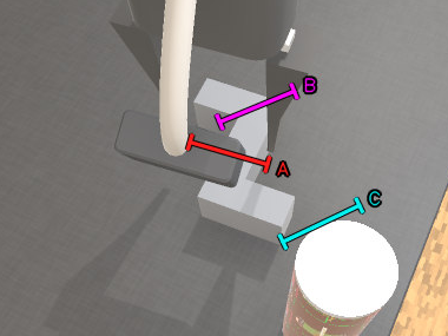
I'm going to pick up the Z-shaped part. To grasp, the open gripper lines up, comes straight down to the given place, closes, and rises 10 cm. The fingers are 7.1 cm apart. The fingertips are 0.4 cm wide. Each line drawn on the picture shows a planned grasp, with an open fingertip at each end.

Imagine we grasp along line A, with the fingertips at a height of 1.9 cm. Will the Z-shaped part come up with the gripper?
Yes
